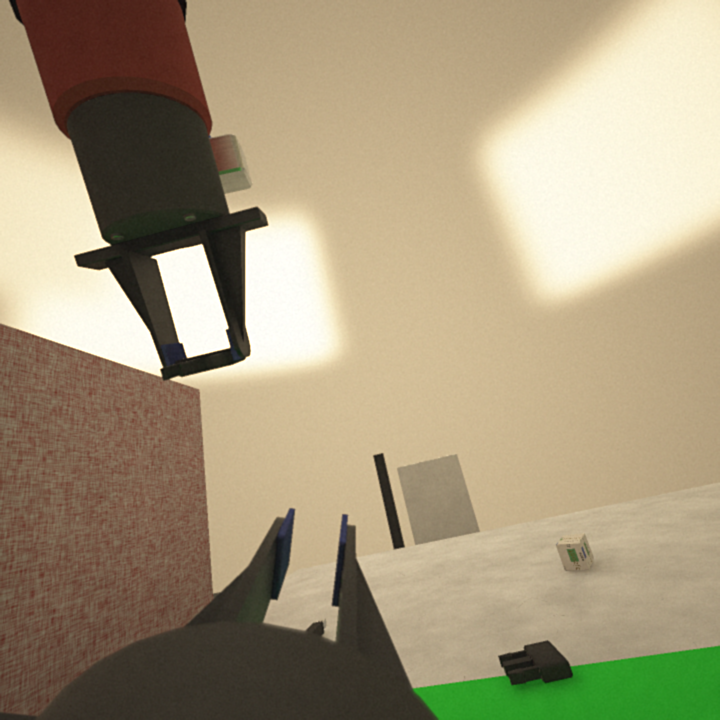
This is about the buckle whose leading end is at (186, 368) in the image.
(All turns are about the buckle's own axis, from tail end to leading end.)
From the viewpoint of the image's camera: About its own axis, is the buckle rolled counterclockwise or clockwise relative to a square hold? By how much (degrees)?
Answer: Clockwise, 0.5°
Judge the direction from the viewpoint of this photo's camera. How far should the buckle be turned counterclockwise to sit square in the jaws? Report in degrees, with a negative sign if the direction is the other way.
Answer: +0.5
